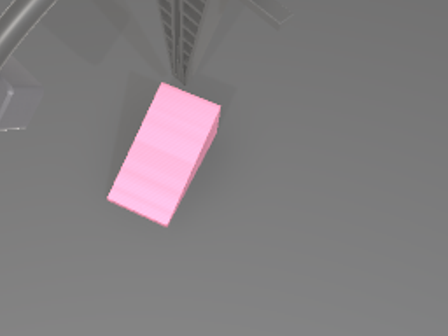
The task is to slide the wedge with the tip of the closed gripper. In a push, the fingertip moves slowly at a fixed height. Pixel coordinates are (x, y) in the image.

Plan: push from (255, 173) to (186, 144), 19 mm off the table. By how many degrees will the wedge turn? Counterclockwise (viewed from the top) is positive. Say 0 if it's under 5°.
0
